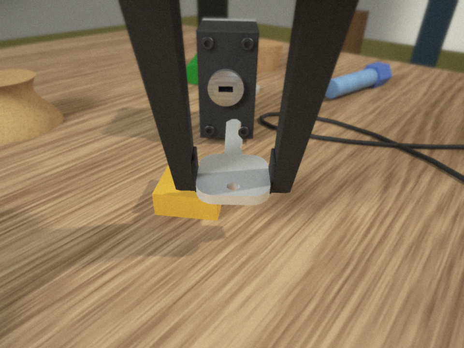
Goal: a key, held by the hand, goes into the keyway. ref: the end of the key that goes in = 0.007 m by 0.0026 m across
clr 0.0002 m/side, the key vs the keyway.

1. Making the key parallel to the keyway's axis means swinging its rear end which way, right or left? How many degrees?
0°
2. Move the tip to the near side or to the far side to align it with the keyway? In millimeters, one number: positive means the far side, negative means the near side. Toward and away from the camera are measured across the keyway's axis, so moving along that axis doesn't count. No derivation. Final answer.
-4.2
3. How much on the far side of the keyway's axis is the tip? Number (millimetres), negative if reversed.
4.2
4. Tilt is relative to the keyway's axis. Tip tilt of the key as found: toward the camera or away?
As found, the tip is tilted 2° toward the camera.
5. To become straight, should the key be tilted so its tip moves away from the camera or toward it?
It should be tilted so its tip moves away from the camera.
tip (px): (234,121)
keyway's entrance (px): (225,89)
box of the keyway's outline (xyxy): [218, 86, 233, 92]
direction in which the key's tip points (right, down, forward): [0.02, -0.58, 0.82]
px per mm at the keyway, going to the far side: 1.9
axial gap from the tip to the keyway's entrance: 30.1 mm
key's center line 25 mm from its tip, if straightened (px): (233,149)
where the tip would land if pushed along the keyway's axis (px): (235,97)
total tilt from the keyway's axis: 2°
